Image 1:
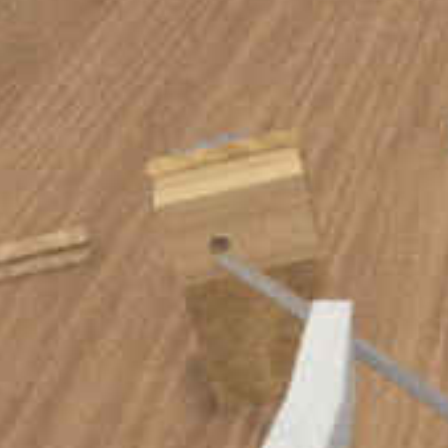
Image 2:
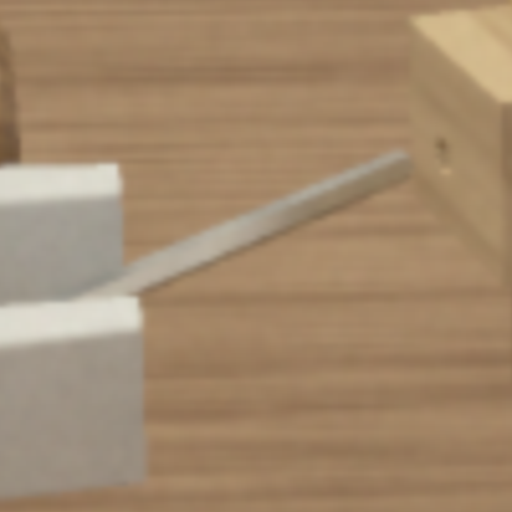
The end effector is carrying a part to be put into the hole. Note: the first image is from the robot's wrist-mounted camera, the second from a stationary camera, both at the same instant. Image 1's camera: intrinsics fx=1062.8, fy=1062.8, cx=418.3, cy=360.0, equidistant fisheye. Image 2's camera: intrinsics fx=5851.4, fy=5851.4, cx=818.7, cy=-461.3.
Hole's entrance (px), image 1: [219, 245]
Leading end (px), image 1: [224, 257]
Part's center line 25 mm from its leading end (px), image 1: [307, 313]
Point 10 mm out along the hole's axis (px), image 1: [223, 275]
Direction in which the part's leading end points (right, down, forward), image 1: [-0.67, -0.43, 0.61]
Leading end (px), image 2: [404, 164]
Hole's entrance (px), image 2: [442, 155]
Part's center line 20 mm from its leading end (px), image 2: [261, 226]
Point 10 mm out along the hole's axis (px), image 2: [343, 170]
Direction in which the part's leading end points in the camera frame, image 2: [0.61, -0.20, 0.76]
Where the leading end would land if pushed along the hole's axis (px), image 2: [444, 159]
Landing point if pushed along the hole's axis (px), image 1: [223, 245]

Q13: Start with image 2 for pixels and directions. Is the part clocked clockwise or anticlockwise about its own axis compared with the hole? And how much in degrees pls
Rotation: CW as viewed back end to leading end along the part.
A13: Unclear from this view: probably between 38° clockwise and 1° clockwise. A closer look or another angle would help.

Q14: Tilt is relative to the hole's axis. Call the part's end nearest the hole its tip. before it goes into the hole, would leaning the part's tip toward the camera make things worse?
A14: no

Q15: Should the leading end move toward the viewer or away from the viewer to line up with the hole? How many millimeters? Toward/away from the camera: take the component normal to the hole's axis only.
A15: Away, 0.6 mm

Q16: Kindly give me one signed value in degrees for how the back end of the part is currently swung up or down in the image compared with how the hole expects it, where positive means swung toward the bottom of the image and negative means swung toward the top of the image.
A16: +11°

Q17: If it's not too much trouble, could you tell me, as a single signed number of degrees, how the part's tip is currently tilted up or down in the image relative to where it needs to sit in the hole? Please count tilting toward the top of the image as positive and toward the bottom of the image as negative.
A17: +11°

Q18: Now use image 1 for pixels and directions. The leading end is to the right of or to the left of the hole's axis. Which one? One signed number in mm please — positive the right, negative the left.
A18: 0.7
